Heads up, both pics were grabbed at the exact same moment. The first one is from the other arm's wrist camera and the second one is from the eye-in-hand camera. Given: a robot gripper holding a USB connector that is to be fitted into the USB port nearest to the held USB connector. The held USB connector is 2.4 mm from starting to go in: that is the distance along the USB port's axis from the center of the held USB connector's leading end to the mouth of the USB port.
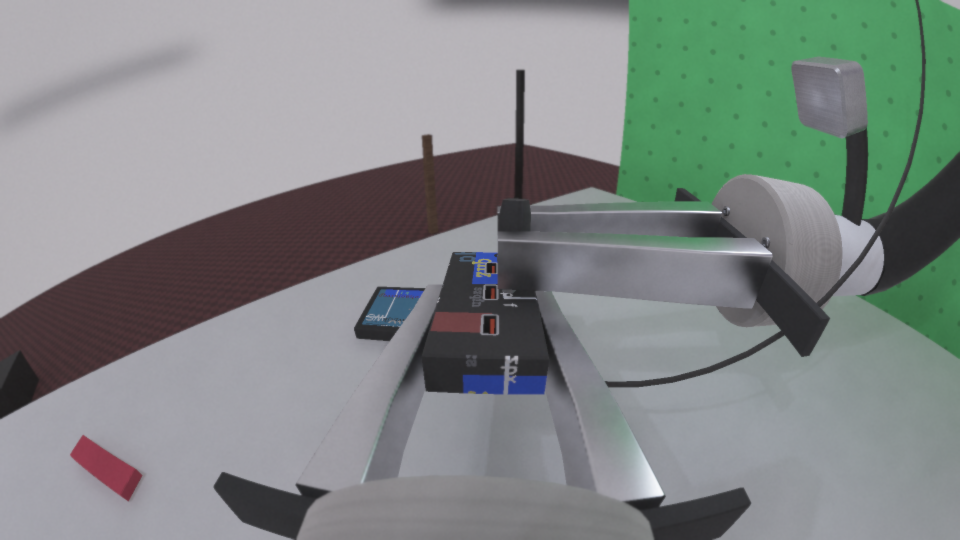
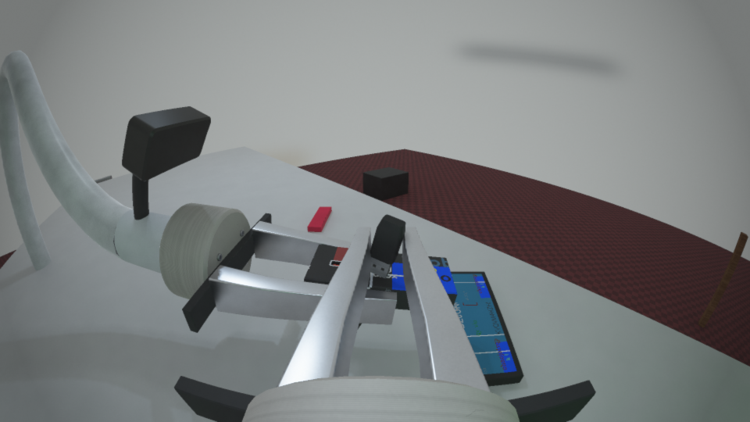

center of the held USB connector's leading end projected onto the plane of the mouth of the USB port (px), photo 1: [511, 294]
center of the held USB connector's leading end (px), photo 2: [377, 273]
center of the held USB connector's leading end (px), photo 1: [511, 289]

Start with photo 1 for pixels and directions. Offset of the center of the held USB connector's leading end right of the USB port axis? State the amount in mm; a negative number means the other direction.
8.6

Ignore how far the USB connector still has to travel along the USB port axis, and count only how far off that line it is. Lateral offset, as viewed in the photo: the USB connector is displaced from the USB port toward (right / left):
Right
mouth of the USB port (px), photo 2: [380, 268]

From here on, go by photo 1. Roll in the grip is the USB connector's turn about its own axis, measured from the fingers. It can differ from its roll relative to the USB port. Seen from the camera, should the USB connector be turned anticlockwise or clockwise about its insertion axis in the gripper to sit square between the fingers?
Anticlockwise

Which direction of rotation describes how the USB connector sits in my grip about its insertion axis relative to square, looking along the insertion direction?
Clockwise
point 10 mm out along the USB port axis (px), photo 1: [491, 270]

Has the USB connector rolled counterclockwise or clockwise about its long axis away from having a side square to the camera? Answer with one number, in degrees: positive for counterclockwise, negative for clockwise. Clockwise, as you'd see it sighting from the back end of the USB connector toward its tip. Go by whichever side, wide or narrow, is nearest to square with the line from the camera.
-16
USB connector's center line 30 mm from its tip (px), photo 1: [515, 216]
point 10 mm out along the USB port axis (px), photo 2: [381, 255]

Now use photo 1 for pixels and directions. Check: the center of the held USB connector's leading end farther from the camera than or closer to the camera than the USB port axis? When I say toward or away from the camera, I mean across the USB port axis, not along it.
closer

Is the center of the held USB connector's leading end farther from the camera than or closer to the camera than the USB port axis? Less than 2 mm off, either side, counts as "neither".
neither
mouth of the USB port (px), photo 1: [490, 292]

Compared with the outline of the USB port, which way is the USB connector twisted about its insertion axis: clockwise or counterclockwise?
It's twisted clockwise.

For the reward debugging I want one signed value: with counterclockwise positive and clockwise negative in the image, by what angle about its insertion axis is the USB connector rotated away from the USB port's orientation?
-19°

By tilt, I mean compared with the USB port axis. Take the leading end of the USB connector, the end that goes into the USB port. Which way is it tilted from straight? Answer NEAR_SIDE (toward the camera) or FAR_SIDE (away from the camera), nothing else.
NEAR_SIDE

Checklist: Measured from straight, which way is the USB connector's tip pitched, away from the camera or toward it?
The tip is pitched 9° toward the camera.
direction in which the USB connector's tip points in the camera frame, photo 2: [-0.25, 0.87, 0.42]
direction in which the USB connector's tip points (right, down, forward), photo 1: [-0.03, 0.96, 0.28]
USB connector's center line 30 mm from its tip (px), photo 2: [390, 230]
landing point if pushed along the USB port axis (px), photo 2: [377, 276]

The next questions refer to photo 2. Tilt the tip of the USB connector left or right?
Right

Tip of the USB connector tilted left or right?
Left
